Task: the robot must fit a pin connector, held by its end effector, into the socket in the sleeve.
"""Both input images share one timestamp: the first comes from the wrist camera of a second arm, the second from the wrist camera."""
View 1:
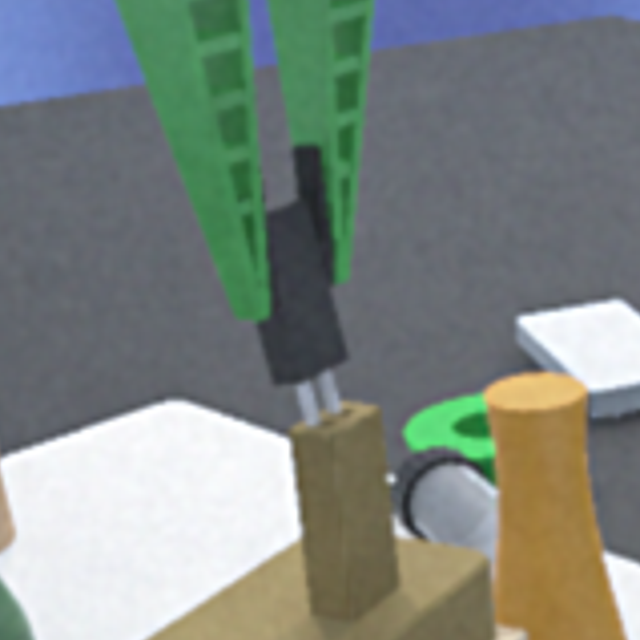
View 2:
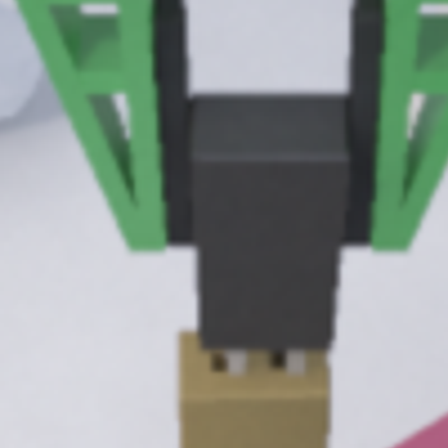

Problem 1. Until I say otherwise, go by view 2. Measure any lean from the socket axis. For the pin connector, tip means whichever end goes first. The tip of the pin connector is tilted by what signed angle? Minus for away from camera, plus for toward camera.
-10°
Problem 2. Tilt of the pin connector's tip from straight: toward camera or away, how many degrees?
Away, 10°
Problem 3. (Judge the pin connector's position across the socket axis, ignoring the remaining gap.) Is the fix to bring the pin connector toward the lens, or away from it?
Away from the lens, 1 mm.
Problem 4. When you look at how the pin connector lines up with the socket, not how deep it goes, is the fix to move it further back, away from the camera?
Yes
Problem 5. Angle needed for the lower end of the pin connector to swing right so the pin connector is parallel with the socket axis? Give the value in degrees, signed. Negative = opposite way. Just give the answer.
+1
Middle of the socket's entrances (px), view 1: (334, 417)
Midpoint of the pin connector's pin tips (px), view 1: (324, 417)
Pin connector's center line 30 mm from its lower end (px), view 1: (272, 228)
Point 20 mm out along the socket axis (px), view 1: (320, 293)
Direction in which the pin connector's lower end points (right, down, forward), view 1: [0.21, 0.95, 0.23]
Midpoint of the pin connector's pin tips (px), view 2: (265, 366)
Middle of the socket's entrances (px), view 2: (253, 359)
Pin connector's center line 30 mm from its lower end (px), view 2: (269, 150)
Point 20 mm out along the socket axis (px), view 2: (251, 190)
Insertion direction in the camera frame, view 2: [0.00, 0.62, 0.78]
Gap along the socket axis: 0 mm
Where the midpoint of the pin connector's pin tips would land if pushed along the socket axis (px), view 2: (265, 368)
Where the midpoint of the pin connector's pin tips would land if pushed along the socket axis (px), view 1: (324, 419)
